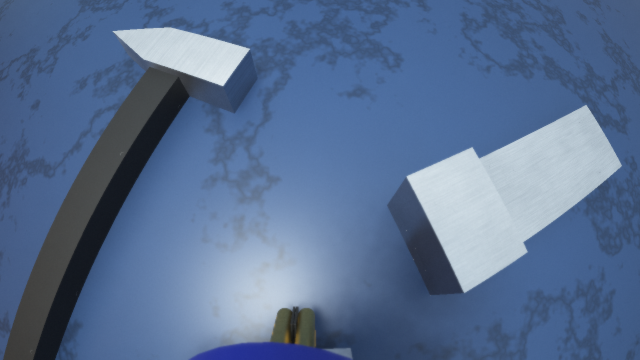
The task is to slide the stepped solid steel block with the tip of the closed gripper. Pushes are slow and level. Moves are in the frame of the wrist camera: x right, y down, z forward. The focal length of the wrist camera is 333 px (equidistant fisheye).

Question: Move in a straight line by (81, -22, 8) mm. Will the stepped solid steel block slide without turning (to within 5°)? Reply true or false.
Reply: false

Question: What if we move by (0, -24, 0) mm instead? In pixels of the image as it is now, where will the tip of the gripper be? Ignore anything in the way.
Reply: (295, 268)

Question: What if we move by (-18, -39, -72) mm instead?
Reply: (168, 284)
